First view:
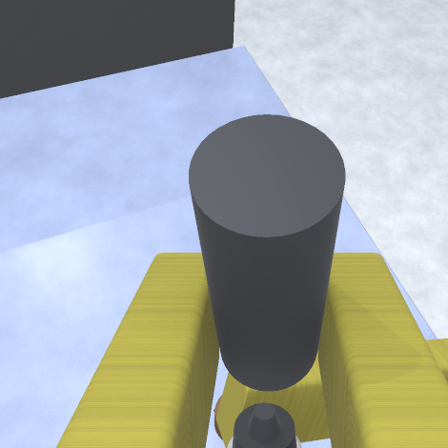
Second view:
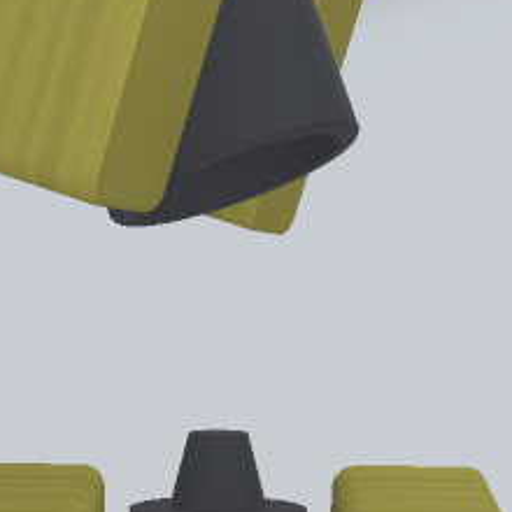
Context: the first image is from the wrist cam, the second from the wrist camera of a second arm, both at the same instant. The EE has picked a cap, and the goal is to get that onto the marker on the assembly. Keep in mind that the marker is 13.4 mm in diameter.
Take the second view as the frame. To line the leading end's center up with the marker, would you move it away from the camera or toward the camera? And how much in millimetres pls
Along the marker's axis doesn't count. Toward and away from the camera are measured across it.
away, 1 mm

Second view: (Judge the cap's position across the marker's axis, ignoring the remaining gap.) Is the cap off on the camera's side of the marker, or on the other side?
the camera's side

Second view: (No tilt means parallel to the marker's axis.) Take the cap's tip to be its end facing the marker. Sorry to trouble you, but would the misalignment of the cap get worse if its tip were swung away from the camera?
No

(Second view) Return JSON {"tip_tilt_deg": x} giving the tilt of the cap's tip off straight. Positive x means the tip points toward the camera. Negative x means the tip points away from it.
{"tip_tilt_deg": 7.3}

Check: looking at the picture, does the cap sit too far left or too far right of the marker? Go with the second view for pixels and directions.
Too far right

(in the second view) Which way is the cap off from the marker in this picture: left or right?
right
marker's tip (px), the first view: [264, 411]
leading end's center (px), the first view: [268, 343]
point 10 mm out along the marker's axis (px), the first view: [264, 376]
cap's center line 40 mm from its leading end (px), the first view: [267, 215]
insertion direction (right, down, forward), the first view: [0.00, 0.82, 0.58]
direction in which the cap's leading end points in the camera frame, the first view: [0.00, 0.56, 0.83]
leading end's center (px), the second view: [236, 179]
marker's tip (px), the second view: [218, 432]
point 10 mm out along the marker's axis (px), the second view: [219, 284]
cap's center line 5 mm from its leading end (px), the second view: [211, 109]
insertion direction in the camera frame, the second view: [-0.01, 1.00, 0.07]
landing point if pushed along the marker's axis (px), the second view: [234, 434]
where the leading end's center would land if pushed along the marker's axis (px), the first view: [268, 405]
